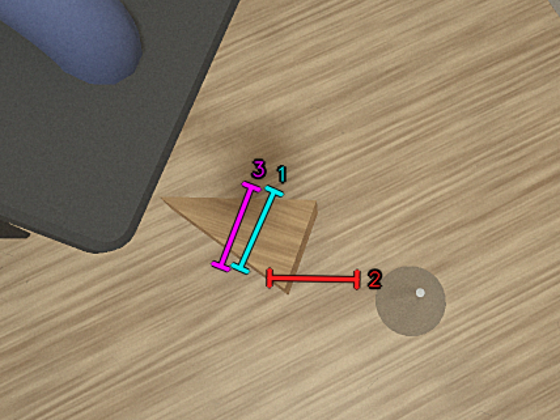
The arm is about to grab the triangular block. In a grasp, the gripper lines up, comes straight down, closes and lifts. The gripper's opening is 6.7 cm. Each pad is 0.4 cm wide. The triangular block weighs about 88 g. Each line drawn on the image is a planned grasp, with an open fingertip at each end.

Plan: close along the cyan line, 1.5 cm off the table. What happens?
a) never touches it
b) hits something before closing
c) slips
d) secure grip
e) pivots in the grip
d
